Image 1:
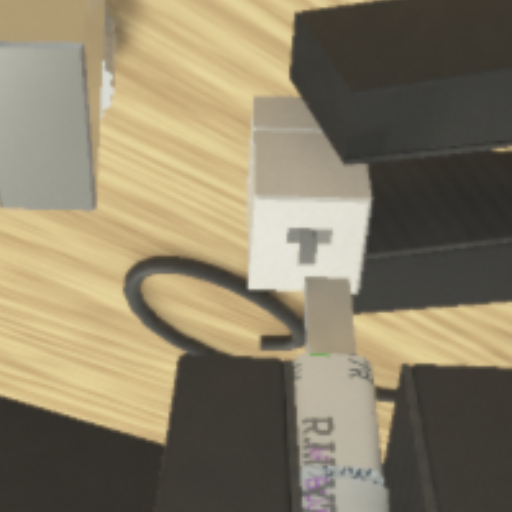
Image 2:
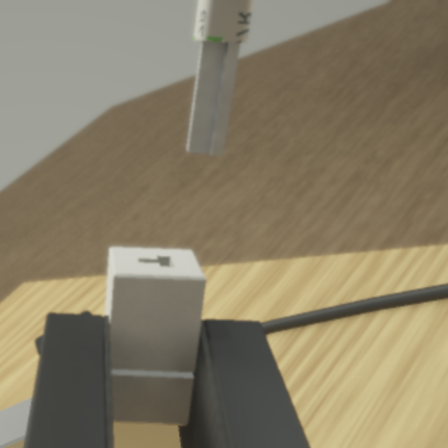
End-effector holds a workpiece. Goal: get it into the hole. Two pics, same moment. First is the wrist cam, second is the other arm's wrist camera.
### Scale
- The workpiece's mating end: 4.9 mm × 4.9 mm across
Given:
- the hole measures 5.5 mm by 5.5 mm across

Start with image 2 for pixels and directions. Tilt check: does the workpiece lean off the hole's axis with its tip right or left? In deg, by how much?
1° left

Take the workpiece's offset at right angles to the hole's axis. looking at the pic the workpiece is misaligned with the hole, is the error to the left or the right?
to the right

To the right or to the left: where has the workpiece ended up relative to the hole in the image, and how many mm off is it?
To the right, 5.5 mm
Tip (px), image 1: [324, 294]
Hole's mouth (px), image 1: [308, 247]
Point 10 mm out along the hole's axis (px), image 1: [312, 294]
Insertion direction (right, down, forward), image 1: [0.07, -0.65, 0.76]
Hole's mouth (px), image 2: [155, 261]
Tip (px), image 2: [203, 152]
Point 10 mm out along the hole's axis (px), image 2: [161, 199]
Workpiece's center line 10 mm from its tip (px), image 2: [213, 80]
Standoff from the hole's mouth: 17.3 mm
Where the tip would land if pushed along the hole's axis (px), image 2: [190, 263]
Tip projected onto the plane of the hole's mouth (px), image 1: [317, 209]
